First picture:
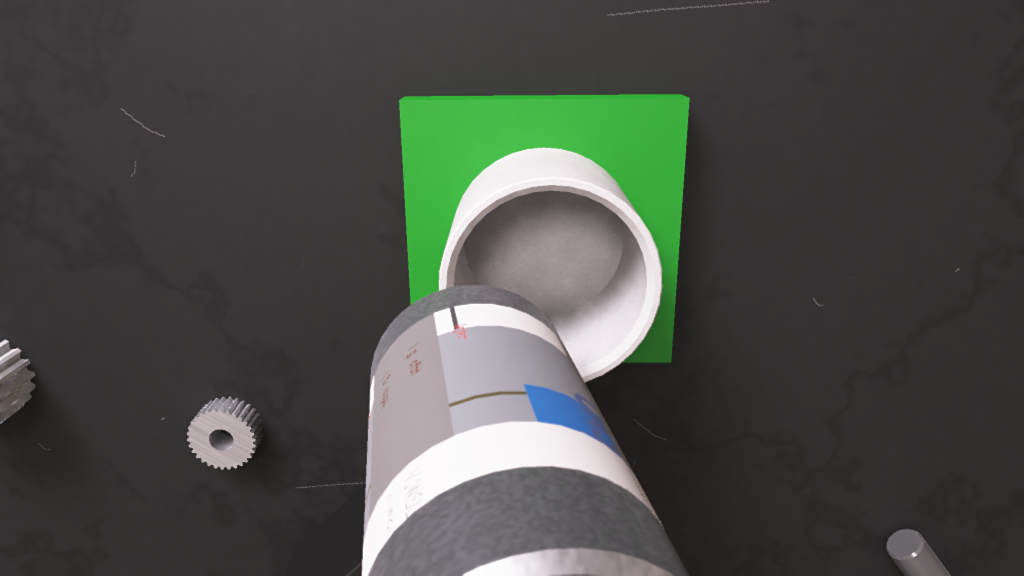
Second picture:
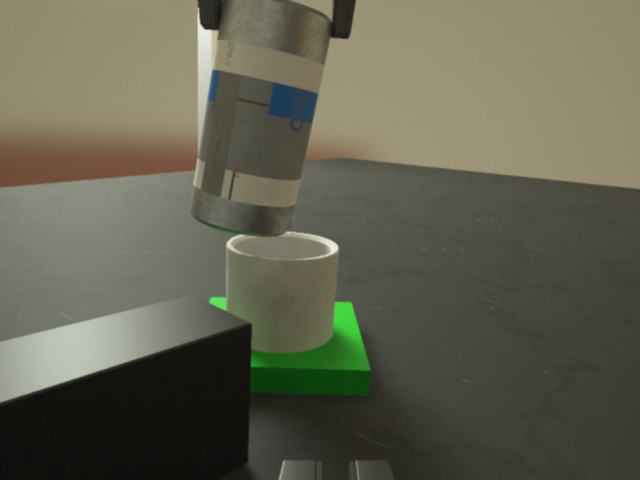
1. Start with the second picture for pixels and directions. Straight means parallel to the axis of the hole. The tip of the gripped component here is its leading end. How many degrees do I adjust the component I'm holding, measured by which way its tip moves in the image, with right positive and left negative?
9.0°
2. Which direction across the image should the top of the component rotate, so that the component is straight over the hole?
Left
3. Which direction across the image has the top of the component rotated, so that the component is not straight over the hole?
Right
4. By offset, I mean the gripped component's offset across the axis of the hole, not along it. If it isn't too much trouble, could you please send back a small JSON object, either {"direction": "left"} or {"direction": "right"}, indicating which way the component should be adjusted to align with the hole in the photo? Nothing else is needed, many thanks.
{"direction": "right"}
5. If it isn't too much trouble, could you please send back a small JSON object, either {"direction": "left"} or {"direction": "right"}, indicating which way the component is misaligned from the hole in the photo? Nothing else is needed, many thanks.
{"direction": "left"}
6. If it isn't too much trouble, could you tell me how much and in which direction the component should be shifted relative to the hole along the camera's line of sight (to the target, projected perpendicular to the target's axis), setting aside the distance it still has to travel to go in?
15.8 mm away from the camera
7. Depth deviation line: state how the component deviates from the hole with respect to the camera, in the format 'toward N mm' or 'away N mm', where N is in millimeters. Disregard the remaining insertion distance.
toward 15.8 mm
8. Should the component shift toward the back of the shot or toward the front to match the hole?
Toward the back
